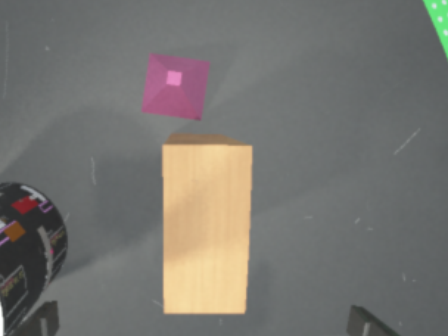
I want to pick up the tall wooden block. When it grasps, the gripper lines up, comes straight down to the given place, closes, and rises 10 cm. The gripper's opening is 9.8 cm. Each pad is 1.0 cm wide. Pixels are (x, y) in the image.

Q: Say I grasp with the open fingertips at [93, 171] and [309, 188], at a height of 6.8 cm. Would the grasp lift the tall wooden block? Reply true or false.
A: true
